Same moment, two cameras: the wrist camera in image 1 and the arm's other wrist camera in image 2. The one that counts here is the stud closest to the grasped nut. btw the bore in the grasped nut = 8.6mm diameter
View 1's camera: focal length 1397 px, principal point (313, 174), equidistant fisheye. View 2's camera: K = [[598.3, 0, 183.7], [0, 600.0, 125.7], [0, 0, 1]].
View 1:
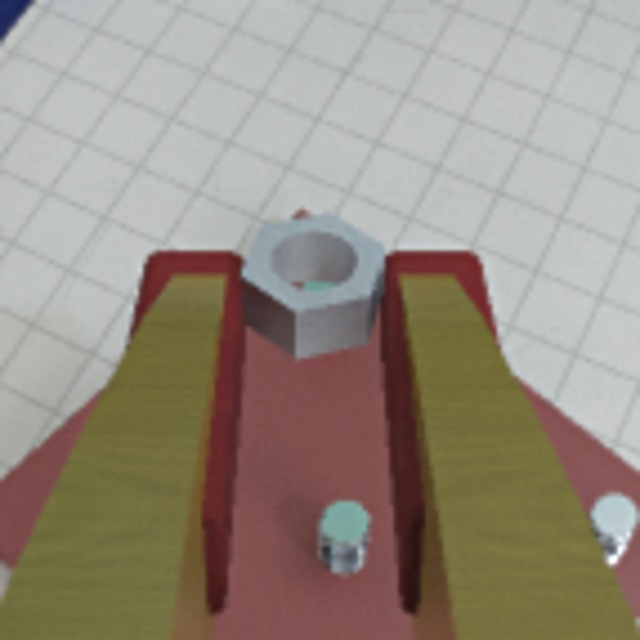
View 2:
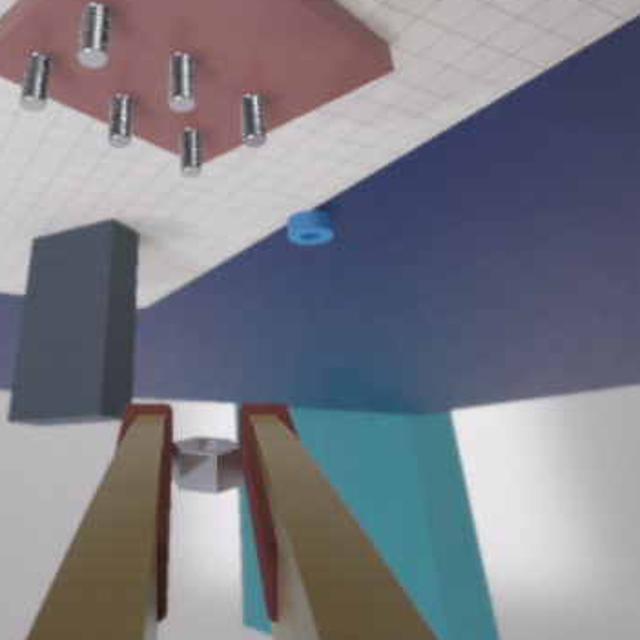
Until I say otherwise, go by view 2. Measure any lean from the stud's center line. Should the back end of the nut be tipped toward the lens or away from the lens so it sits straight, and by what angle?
Toward the lens, 17°
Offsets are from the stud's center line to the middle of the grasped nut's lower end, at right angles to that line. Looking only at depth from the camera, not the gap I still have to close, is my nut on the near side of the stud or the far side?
It's on the near side.
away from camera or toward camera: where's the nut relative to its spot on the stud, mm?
toward camera, 9 mm
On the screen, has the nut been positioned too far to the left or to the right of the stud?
It has been positioned too far to the right.
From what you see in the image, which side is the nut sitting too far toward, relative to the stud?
The right
